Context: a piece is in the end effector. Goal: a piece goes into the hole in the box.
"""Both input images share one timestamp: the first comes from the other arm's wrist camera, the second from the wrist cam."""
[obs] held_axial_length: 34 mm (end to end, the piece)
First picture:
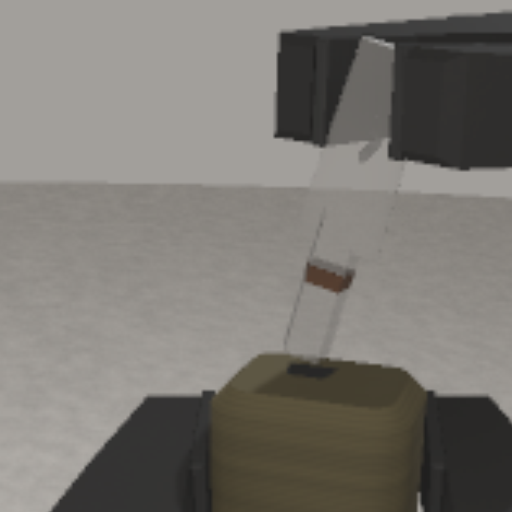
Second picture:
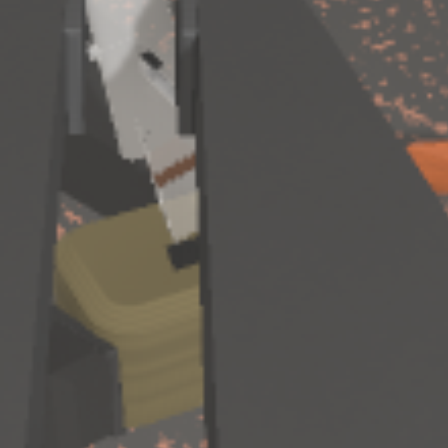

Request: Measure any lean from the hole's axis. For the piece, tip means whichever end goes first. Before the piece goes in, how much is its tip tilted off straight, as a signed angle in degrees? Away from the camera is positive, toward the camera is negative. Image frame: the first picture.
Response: +4°
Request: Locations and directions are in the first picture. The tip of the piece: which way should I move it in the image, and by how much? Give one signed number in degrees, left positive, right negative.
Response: -14°
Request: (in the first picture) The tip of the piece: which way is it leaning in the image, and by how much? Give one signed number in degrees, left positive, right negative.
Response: 14°
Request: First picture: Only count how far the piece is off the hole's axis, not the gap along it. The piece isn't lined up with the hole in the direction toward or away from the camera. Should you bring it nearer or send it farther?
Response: Farther
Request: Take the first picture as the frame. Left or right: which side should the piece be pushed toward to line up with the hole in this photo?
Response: right
